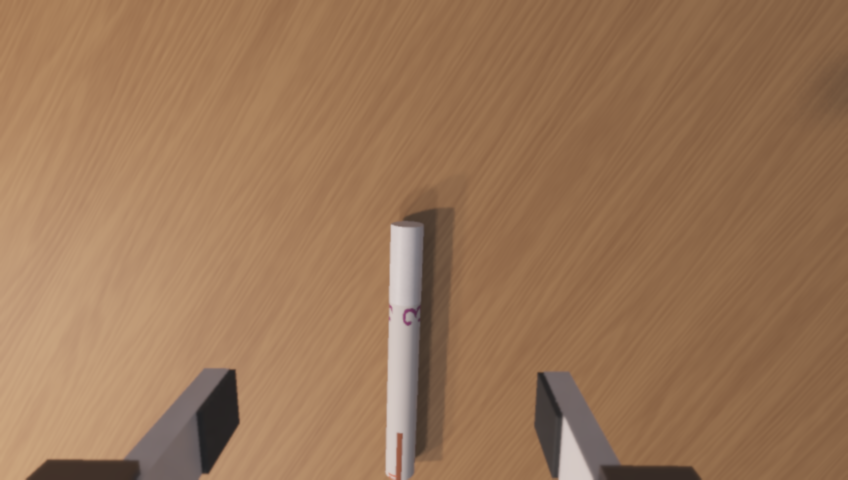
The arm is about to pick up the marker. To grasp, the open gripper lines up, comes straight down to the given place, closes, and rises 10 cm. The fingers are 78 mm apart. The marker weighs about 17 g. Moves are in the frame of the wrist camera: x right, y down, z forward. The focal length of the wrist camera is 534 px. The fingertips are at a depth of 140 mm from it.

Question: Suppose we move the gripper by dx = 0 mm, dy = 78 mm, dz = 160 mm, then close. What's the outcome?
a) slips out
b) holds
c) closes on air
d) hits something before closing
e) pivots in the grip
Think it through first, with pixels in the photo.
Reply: Open fingertips: (338, 450) and (476, 452)
Their height above the table: 3 mm
Way in: clear.
The fingers overlap it by 13 mm from their tips.
Width at the pads: 15 mm
Once gripped, the pads press on it head-on.
Weight: about 17 g
Center of mass: (403, 353), 62 mm horizontally from the middle of where it's gripped
The pads can hold that.
Answer: b

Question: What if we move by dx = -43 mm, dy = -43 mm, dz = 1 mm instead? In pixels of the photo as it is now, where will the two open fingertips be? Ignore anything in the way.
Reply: (75, 232) and (370, 234)

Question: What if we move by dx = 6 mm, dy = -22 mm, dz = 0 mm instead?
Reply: (260, 311) and (557, 314)

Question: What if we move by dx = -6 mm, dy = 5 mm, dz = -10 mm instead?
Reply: (200, 428) and (518, 432)

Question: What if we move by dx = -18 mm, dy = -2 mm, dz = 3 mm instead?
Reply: (177, 385) and (466, 388)

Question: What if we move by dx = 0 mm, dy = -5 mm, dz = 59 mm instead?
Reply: (293, 335) and (502, 337)

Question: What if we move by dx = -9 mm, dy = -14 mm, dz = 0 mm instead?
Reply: (203, 341) and (499, 344)

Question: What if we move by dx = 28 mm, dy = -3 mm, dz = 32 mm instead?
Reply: (359, 357) and (601, 360)

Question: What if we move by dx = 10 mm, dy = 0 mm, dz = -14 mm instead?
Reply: (261, 414) and (591, 418)
